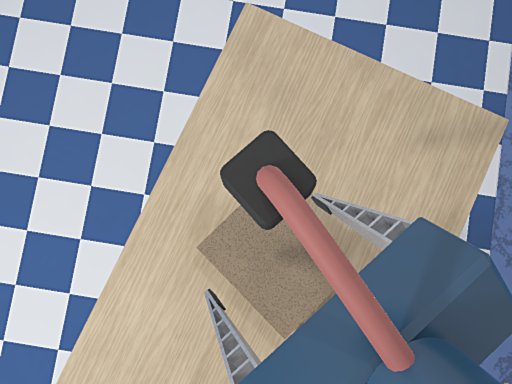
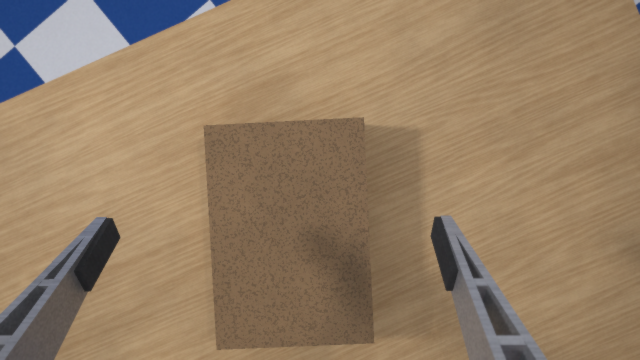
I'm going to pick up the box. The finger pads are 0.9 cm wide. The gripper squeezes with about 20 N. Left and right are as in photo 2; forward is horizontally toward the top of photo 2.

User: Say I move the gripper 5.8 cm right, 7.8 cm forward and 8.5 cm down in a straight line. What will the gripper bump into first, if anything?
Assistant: Nothing
